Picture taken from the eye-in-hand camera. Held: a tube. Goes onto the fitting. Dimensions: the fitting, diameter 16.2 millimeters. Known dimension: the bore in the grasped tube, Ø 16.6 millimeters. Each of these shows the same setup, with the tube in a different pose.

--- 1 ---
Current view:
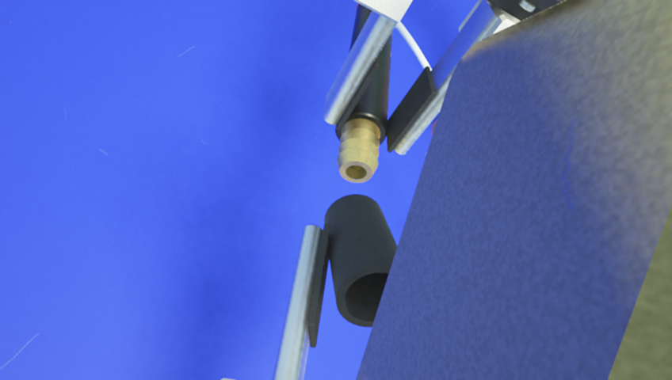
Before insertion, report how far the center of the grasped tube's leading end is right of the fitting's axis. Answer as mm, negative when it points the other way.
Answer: 1.1
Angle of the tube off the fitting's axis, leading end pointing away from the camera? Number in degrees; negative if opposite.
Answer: 26
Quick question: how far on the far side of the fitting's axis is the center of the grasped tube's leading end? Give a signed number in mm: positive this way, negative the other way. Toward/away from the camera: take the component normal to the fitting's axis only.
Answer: 2.3

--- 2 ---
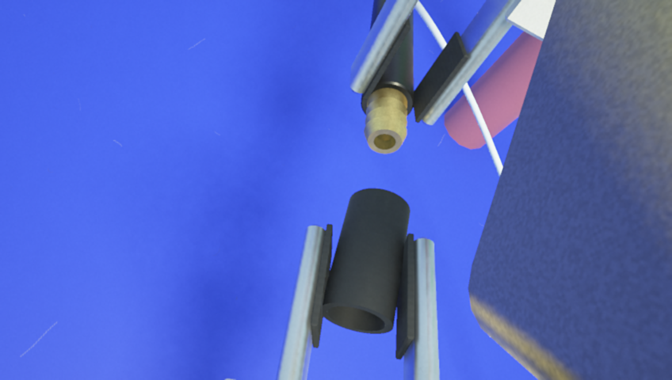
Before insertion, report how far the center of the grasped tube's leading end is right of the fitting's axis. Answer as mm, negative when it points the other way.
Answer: -0.5
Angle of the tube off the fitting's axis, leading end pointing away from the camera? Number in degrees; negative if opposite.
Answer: 0
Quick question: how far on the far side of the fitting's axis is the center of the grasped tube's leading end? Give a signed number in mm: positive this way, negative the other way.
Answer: 5.7

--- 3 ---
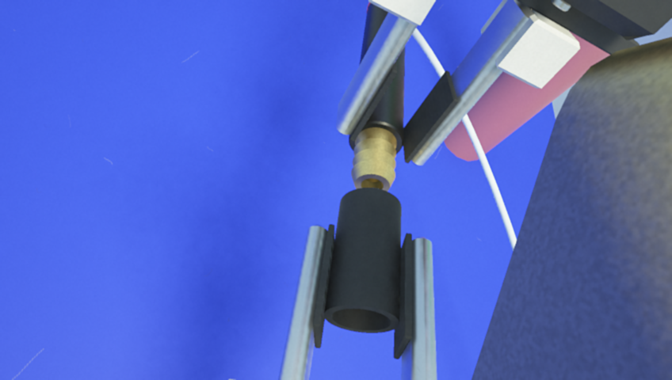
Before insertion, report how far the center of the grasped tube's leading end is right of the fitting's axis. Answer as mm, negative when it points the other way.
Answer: 0.0
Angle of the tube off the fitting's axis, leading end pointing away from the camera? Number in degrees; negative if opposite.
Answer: 0
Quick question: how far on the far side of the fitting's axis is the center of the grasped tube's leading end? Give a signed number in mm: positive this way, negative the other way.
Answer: 0.0
